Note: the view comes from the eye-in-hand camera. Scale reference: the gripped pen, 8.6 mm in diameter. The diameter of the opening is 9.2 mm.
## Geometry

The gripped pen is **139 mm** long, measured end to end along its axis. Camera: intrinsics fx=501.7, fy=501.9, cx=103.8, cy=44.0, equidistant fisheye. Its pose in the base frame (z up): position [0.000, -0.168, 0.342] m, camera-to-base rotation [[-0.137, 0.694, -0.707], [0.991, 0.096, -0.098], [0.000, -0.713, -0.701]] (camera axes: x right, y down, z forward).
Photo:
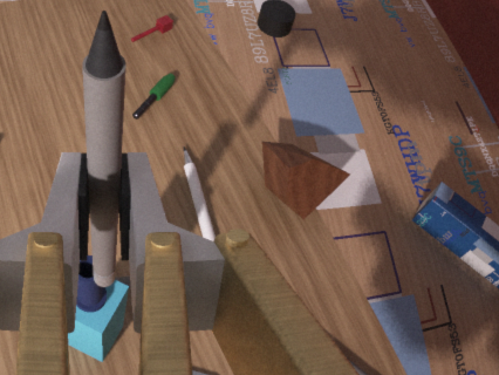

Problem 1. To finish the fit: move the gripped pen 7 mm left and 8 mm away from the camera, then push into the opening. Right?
Yes. It's already straight, so go ahead.

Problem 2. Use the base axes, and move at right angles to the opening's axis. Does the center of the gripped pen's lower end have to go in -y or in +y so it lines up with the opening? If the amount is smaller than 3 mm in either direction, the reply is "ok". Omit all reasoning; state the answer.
-y

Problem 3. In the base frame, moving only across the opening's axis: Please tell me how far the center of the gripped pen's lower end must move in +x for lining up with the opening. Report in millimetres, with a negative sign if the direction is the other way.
-6

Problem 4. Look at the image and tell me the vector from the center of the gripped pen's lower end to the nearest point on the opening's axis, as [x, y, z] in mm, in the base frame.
[-6.3, -7.9, 0.0]

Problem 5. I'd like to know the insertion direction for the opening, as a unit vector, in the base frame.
[0.00, 0.00, -1.00]

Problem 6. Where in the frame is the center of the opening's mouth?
[87, 268]

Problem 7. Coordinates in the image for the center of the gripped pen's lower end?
[104, 277]

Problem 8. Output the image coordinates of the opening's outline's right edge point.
[98, 267]

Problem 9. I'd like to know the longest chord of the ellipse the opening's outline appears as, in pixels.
22 px

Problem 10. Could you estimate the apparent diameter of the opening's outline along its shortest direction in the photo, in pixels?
20 px

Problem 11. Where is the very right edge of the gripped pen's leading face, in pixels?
[112, 277]

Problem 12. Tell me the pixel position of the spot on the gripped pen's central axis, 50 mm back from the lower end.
[104, 227]

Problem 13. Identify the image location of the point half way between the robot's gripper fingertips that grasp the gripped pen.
[104, 184]

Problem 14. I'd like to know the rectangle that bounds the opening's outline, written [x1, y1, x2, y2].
[77, 258, 98, 278]

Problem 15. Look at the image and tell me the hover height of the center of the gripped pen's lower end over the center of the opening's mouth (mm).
9 mm

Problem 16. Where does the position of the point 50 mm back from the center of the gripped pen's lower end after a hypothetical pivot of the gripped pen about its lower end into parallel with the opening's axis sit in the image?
[104, 227]

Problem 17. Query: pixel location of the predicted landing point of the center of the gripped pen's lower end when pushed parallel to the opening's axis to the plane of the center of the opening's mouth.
[104, 284]
